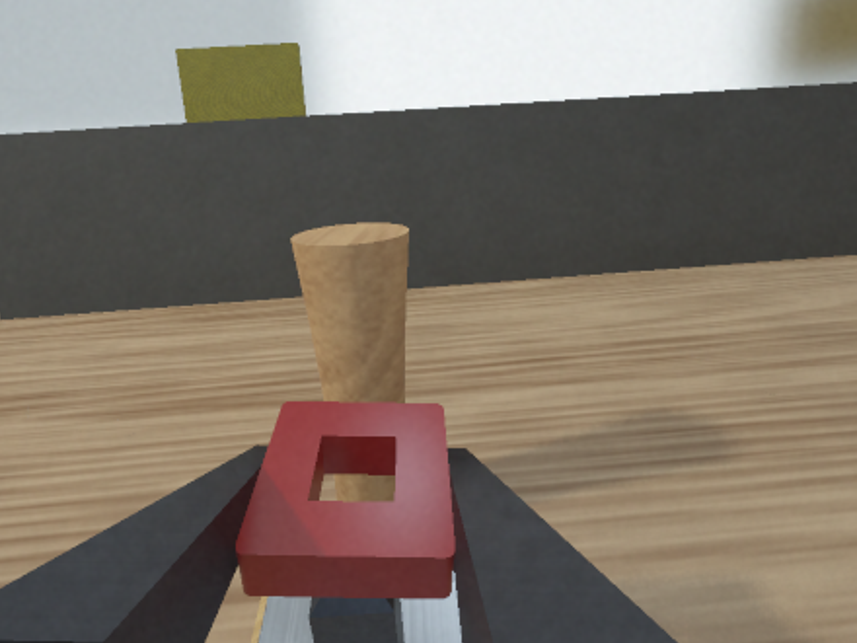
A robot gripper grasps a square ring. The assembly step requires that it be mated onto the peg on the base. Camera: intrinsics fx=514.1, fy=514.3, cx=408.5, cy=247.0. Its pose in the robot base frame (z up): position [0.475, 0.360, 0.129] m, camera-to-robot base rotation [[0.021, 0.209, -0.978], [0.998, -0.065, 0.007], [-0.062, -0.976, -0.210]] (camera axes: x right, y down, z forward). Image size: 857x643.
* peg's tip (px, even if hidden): [353, 565]
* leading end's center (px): [356, 506]
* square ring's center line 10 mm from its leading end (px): [355, 468]
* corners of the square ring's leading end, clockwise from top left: [287, 437], [441, 440], [452, 600], [240, 597]
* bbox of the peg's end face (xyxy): [320, 537, 382, 597]
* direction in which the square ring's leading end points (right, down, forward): [-0.02, 0.91, 0.41]
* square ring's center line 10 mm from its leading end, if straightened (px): [351, 468]
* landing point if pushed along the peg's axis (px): [357, 512]

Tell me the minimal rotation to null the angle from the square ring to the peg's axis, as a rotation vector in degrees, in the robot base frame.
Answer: [4, -1, -1]

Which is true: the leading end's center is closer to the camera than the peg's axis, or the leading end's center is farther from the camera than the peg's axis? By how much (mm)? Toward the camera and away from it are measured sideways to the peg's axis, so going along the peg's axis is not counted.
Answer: farther, 10.7 mm

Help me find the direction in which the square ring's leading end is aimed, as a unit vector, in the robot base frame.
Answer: [-0.21, -0.07, -0.97]

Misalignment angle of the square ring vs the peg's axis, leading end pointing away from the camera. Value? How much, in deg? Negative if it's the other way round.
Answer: 2

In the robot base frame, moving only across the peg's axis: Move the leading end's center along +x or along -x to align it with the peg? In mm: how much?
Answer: +x, 10.7 mm

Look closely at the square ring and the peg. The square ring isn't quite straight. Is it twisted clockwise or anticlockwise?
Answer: clockwise

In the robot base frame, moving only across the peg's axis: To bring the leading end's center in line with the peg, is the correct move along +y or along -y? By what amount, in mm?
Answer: -y, 0.1 mm

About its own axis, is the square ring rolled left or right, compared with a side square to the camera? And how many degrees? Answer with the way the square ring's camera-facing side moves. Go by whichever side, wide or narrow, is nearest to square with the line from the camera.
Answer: left, 7°

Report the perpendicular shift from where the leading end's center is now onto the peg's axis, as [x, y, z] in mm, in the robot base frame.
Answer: [10.7, -0.1, -2.1]

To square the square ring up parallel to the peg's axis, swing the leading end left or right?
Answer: right
